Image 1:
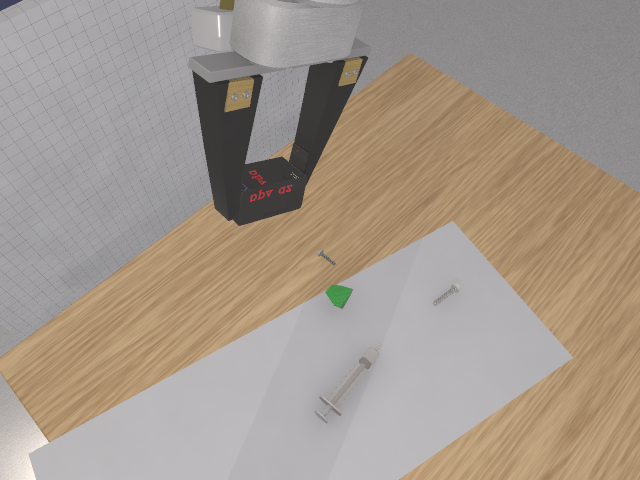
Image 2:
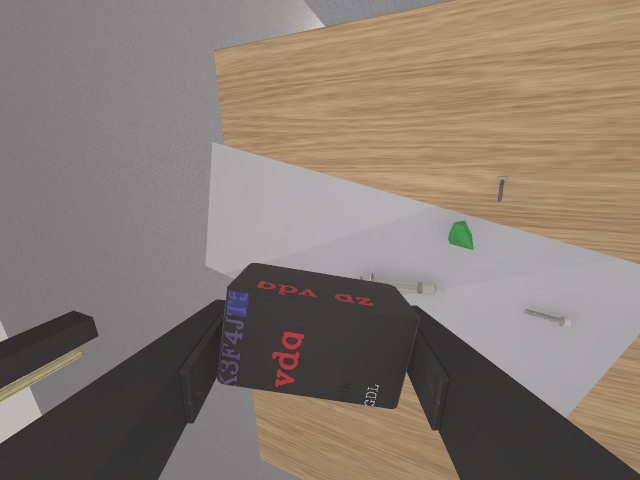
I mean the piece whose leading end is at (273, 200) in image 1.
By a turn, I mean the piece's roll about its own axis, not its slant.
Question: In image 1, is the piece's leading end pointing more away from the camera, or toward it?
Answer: toward
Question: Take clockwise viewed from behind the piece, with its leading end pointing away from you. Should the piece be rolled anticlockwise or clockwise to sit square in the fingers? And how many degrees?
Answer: 0 degrees
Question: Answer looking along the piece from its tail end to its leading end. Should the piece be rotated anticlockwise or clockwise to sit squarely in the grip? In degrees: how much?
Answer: 0 degrees
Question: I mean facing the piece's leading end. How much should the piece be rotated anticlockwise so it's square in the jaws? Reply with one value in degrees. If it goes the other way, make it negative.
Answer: 0
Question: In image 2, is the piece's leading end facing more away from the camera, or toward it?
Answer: away
